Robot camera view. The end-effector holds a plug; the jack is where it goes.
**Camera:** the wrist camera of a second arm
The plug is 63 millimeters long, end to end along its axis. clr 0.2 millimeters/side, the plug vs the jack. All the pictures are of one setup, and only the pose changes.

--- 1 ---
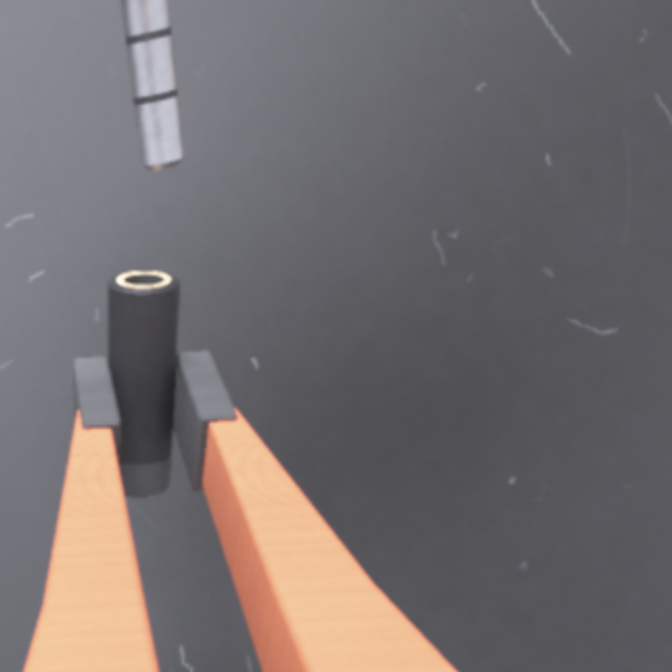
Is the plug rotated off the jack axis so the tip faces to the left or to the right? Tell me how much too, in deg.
Right, 9°
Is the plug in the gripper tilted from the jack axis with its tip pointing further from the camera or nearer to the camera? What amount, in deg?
Nearer, 1°
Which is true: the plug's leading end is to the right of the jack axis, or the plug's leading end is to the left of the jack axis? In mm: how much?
Right, 2 mm
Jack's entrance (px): [143, 279]
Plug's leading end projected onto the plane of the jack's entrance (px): [159, 278]
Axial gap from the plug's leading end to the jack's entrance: 17 mm

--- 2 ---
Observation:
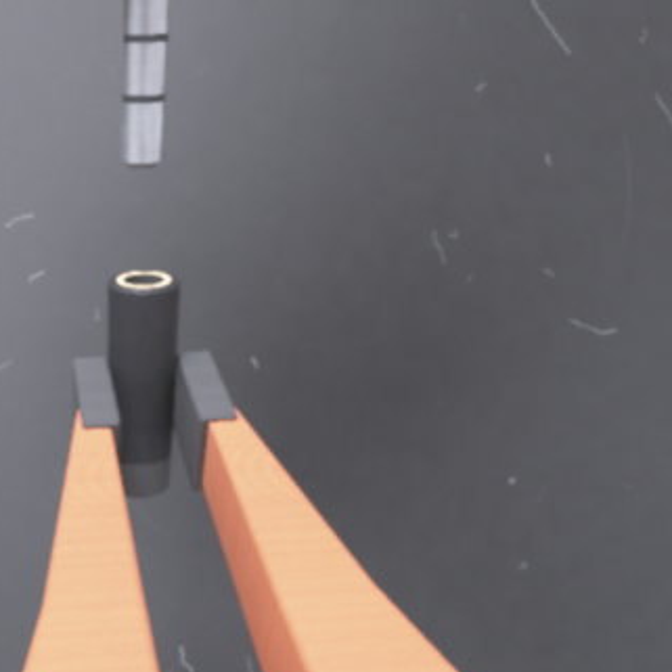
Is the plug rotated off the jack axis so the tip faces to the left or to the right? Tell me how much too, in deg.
Left, 1°
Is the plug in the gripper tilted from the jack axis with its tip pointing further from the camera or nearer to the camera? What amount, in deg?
Further, 1°
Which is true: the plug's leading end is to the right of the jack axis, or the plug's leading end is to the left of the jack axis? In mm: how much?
Left, 1 mm
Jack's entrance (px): [143, 279]
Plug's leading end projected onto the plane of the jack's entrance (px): [139, 271]
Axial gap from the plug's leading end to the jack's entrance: 16 mm

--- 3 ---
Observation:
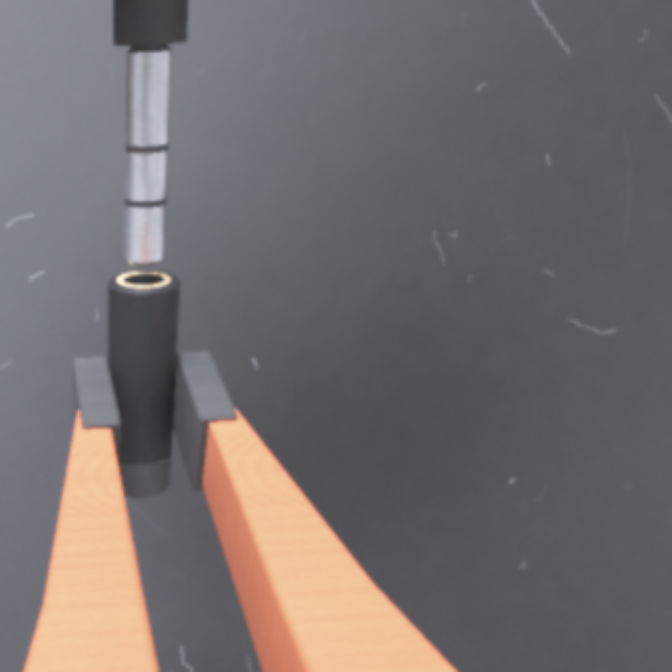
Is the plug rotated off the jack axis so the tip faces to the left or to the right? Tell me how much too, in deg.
0°
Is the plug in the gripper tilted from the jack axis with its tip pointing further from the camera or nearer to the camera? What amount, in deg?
0°
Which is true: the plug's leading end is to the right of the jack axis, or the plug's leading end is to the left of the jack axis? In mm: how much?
0 mm
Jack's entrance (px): [143, 279]
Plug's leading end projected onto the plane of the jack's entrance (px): [143, 279]
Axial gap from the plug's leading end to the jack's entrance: 3 mm

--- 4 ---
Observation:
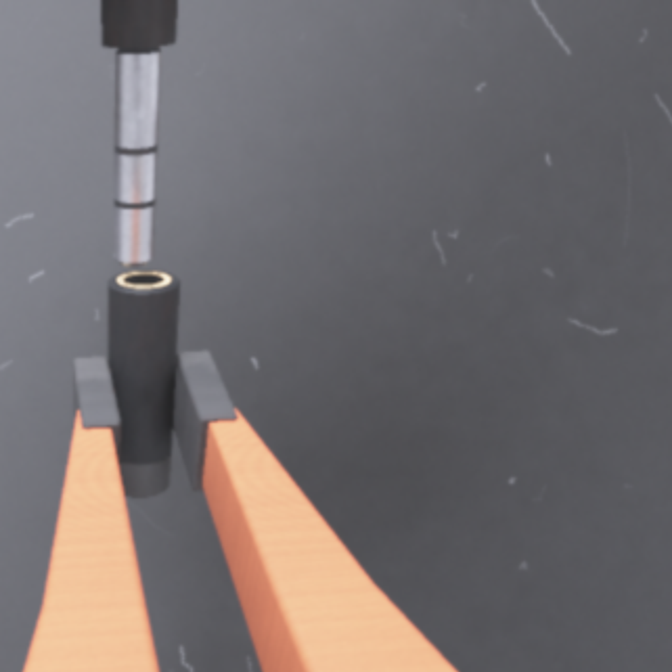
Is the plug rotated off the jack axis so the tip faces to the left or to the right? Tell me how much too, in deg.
0°
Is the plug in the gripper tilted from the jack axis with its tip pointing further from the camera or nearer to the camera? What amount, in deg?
Further, 4°
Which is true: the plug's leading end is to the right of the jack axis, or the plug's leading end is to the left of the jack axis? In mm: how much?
Left, 2 mm
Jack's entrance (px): [143, 279]
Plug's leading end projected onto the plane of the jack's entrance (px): [133, 279]
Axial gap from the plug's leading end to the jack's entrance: 3 mm

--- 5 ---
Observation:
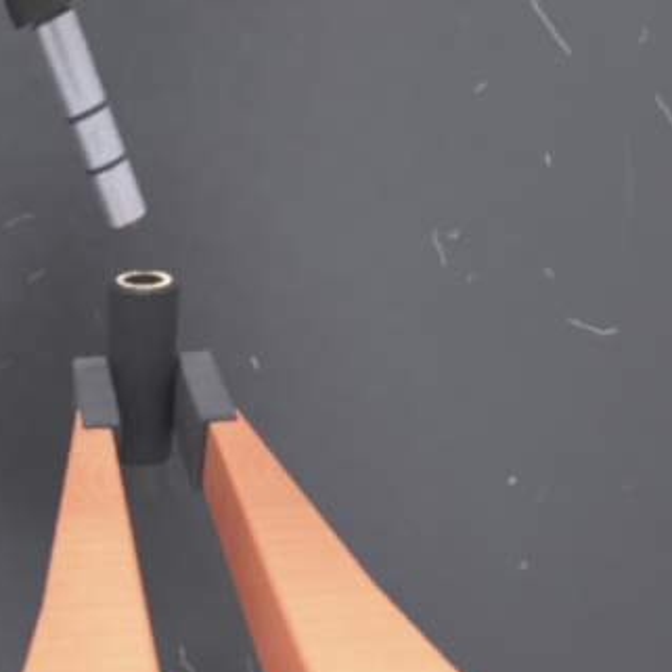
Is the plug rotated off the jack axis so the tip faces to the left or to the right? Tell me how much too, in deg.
Right, 22°
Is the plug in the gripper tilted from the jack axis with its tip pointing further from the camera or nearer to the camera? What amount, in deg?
Further, 3°
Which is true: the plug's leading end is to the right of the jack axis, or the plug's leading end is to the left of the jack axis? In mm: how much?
Left, 2 mm
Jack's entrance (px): [143, 279]
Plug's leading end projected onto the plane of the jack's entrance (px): [128, 281]
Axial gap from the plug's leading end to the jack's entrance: 9 mm

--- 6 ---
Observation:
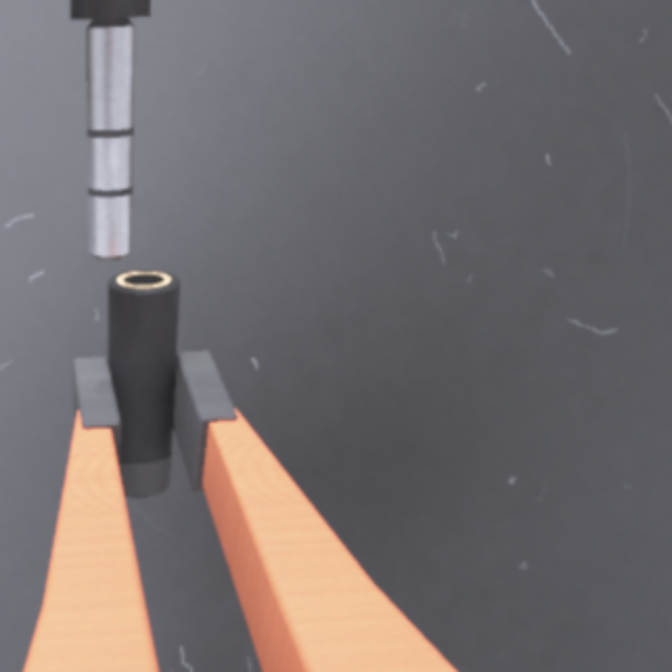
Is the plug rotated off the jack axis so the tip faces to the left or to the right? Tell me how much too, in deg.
0°
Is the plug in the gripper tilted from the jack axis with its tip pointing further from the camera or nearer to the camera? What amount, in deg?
0°
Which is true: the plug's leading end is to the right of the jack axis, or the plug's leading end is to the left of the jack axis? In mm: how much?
Left, 5 mm
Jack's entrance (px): [143, 279]
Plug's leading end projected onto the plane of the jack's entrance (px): [110, 296]
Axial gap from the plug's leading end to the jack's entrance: 6 mm

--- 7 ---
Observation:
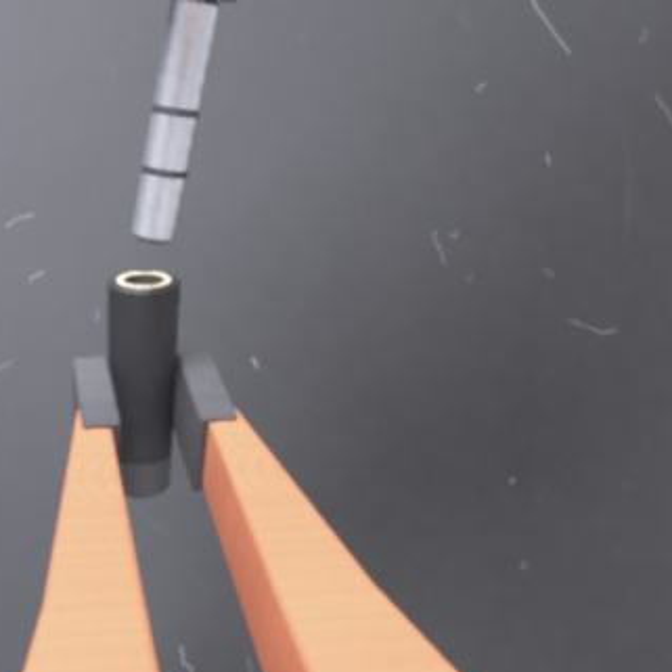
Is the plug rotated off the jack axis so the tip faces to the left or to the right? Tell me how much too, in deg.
Left, 9°
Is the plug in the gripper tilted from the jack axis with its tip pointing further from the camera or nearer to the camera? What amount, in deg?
Nearer, 4°
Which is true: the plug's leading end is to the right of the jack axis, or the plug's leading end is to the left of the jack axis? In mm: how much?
Right, 1 mm
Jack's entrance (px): [143, 279]
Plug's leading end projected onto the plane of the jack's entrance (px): [150, 297]
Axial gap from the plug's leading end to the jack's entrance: 8 mm
